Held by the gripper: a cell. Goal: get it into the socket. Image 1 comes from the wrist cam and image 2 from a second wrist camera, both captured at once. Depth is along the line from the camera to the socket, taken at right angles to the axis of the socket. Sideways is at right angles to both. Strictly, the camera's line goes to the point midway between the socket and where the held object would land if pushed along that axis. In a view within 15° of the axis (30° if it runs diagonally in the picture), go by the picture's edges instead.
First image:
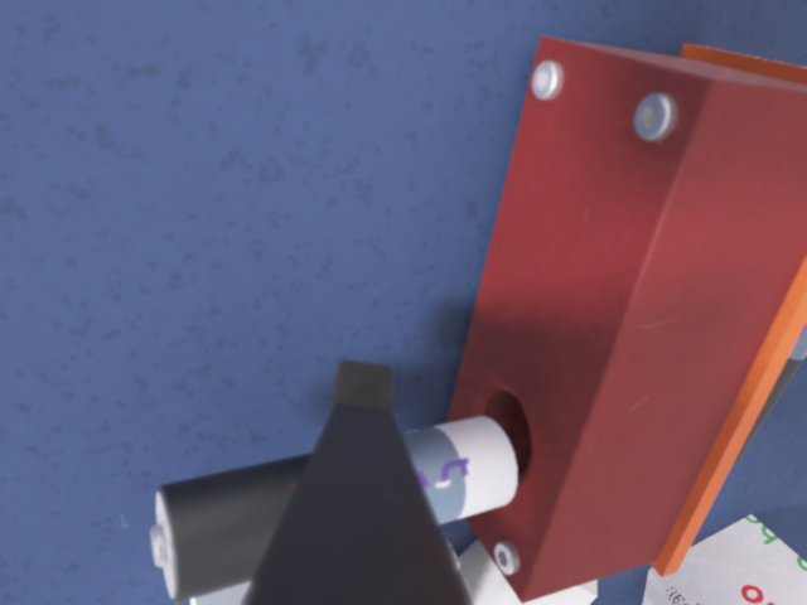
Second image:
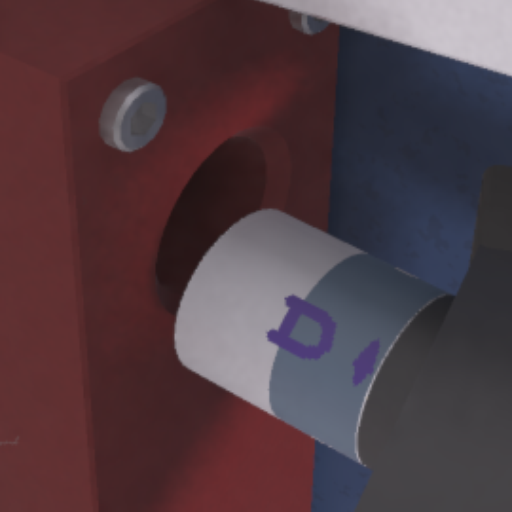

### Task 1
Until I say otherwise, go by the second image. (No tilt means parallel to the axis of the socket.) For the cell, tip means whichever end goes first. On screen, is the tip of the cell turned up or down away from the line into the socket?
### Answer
up

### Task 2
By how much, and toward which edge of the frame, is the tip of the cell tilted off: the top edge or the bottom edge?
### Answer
1.7° toward the top edge

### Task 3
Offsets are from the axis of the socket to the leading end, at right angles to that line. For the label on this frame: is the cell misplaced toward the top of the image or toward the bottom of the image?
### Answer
Bottom

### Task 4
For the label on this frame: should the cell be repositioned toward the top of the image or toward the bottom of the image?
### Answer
Top

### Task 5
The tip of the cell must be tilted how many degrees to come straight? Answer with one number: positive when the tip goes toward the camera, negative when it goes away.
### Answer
+2.5°

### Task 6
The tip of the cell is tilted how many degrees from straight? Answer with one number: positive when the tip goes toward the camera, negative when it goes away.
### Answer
-2.5°

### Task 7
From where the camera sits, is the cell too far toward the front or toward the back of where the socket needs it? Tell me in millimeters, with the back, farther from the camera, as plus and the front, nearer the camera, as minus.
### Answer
-4 mm

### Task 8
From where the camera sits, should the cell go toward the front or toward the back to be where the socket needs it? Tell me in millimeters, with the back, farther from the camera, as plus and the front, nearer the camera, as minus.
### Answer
+4 mm
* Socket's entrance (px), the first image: (499, 433)
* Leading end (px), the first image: (491, 460)
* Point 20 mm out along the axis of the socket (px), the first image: (395, 452)
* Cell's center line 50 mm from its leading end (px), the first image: (164, 544)
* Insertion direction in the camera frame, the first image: [0.90, -0.06, 0.44]
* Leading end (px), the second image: (234, 287)
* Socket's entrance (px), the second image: (227, 221)
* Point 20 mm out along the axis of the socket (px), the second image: (423, 310)
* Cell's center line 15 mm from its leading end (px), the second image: (384, 365)
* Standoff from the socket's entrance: 6 mm
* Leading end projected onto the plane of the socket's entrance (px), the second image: (180, 262)
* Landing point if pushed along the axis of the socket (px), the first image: (519, 454)

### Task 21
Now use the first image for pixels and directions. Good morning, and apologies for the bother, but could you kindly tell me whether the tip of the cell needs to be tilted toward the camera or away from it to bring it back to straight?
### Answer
Toward

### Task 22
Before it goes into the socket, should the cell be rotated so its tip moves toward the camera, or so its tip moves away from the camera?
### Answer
It should be rotated so its tip moves toward the camera.

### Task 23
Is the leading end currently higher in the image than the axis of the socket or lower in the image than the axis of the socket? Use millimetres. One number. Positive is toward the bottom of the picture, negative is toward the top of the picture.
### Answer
4

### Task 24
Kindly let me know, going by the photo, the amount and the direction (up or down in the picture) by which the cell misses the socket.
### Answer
Down, 4 mm
